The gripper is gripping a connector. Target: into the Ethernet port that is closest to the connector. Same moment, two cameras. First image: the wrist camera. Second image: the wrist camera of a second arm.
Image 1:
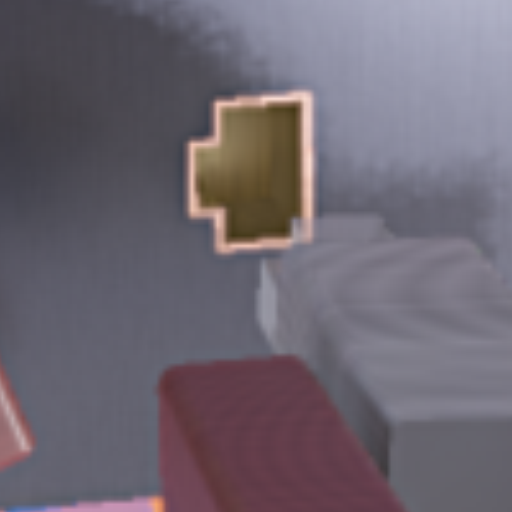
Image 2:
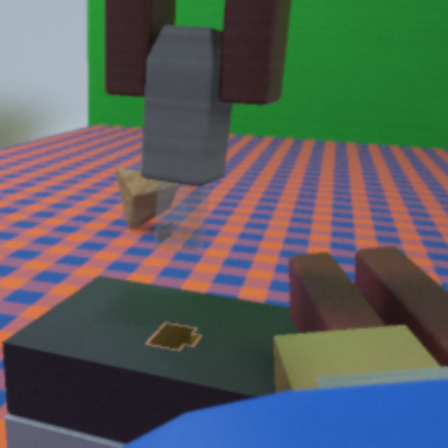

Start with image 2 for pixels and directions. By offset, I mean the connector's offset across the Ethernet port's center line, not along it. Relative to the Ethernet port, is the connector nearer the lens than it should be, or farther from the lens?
Farther
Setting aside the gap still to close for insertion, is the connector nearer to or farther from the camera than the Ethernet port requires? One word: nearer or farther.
farther
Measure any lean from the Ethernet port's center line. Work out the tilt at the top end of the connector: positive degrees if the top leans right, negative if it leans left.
+2°
